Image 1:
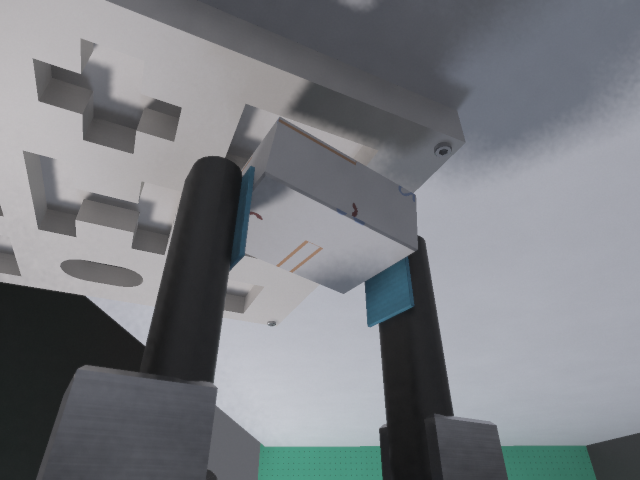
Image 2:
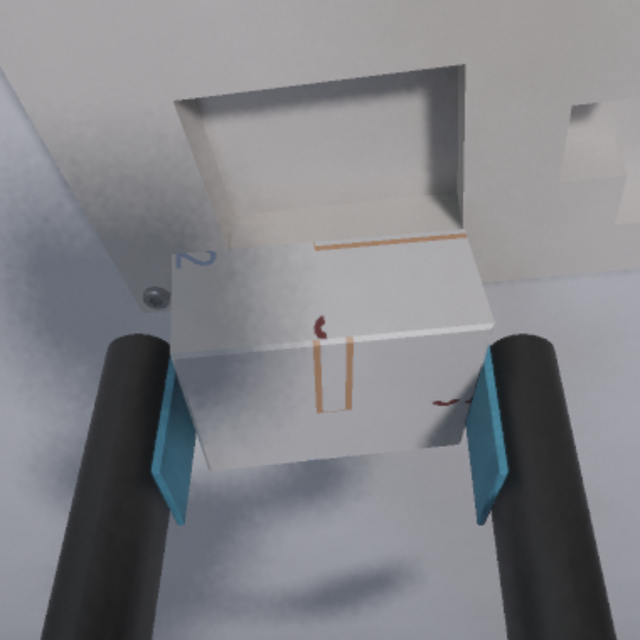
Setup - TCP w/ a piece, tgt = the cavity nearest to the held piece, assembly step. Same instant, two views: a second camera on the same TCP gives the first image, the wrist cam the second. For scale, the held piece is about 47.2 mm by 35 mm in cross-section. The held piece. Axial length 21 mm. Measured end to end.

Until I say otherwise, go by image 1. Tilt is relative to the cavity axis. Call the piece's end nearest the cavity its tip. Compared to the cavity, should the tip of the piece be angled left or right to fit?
Left.
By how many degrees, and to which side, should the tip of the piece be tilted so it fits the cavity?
6° to the left
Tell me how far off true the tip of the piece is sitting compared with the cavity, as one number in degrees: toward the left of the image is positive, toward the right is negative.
-6°
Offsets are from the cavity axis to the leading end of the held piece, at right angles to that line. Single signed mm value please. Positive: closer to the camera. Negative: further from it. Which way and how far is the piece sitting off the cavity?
10.9
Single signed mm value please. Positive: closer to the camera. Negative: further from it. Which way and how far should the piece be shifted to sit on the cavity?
-10.9
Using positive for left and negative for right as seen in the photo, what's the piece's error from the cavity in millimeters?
-8.3 mm
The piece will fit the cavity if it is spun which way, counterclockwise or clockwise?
counterclockwise
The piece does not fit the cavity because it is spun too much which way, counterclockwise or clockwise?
clockwise
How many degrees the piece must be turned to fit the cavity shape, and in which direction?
8° counterclockwise
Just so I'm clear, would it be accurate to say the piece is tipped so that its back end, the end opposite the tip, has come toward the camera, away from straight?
Yes
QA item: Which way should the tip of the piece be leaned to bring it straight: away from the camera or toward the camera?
The tip should be leaned 3° toward the camera.
